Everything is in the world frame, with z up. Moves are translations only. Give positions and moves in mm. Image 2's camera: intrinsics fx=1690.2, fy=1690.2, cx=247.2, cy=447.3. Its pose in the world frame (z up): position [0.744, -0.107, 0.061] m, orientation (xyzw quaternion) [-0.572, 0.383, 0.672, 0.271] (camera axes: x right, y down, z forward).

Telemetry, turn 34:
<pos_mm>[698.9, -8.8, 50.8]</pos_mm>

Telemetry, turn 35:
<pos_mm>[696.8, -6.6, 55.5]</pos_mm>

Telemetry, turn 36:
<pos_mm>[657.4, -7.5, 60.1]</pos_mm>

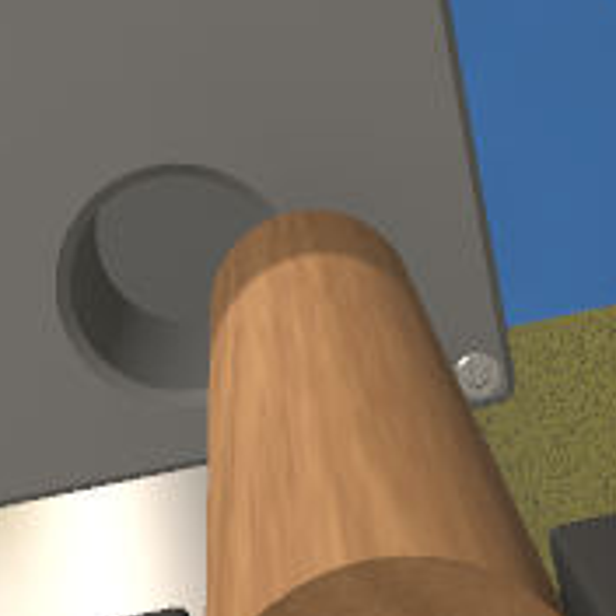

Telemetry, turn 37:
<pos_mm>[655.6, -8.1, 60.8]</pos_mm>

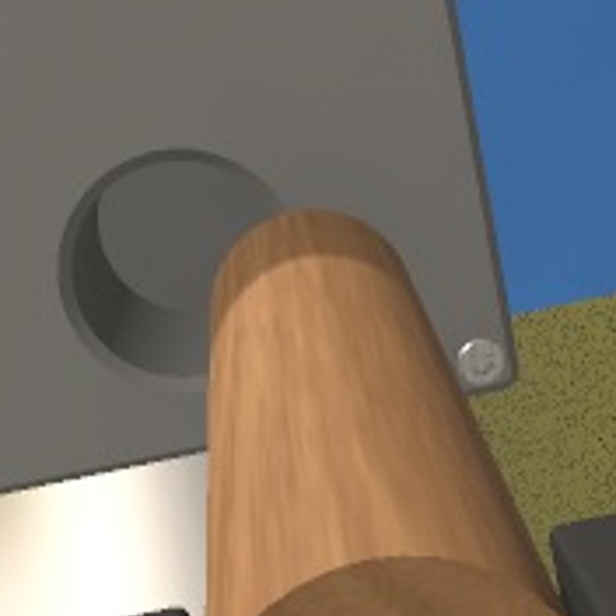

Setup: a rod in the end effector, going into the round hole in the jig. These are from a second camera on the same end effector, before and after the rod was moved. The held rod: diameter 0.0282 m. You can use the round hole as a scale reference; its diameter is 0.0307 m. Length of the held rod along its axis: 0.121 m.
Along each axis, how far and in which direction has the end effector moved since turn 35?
[-41.2, -1.5, 5.3]
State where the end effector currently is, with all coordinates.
[655.6, -8.1, 60.8]
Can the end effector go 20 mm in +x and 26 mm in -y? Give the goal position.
[675.6, -34.1, 60.8]
